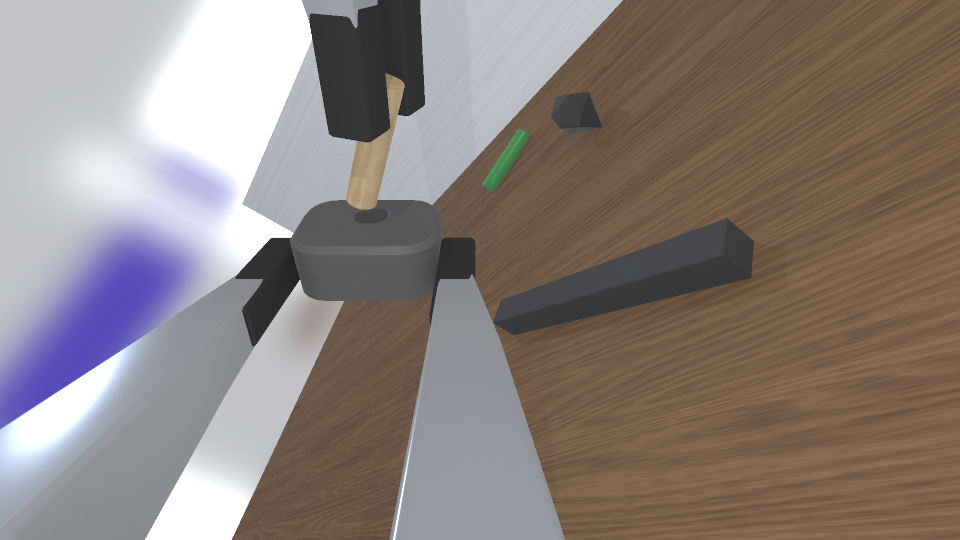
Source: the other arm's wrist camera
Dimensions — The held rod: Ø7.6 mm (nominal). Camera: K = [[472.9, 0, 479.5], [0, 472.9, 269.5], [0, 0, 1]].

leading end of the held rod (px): [361, 200]
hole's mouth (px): [371, 213]
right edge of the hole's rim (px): [388, 211]
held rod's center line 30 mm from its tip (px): [385, 86]
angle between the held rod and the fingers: 19°
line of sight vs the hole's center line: 62°
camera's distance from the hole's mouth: 13.3 cm
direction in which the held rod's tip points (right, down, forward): [-0.33, 0.71, 0.62]
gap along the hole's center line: 7.5 mm
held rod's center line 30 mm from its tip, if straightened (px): [341, 74]
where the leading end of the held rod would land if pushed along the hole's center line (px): [365, 226]
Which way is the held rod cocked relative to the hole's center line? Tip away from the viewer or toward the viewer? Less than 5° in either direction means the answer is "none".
away
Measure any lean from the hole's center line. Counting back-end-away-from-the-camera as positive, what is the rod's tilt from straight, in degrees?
-11 degrees
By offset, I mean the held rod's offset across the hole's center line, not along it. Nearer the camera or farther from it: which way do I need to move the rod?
Farther from it.
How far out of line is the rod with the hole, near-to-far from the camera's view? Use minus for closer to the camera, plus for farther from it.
-6.5 mm
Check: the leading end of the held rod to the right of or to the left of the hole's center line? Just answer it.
left
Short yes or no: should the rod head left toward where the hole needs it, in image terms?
No
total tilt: 20°
